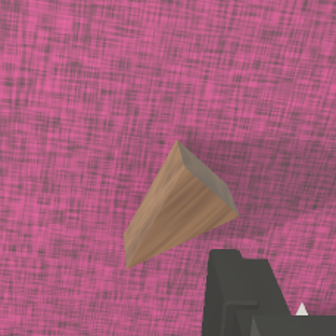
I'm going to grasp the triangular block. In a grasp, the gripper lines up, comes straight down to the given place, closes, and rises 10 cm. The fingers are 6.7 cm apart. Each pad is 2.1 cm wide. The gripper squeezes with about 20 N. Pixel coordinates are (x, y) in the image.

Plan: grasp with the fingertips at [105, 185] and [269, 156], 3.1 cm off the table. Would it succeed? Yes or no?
No
